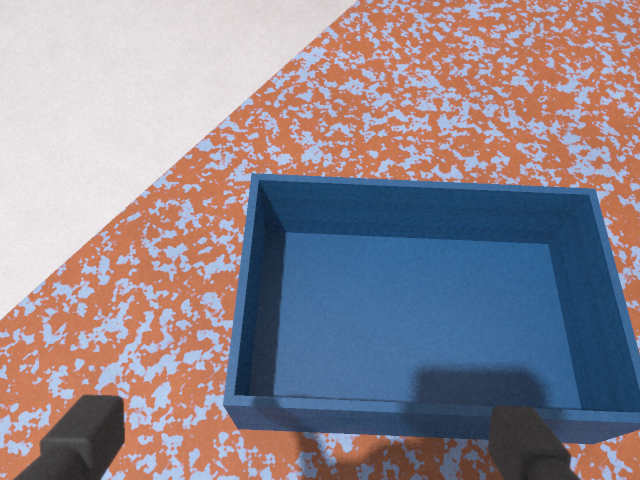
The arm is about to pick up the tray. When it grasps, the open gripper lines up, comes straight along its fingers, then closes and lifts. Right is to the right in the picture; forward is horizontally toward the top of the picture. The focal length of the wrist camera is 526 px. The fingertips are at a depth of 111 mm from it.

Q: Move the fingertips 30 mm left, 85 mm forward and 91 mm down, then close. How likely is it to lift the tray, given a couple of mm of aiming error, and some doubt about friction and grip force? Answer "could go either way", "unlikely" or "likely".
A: unlikely

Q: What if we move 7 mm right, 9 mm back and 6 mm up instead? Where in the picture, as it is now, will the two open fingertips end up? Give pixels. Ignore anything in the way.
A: (145, 463) and (541, 473)

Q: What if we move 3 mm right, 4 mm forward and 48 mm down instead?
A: (187, 436) and (448, 443)

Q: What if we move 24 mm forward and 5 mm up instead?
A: (138, 305) and (478, 315)

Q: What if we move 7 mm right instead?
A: (158, 420) and (521, 429)

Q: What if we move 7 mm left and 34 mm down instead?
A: (135, 444) and (422, 451)

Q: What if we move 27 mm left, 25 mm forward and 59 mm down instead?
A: (110, 375) and (343, 381)
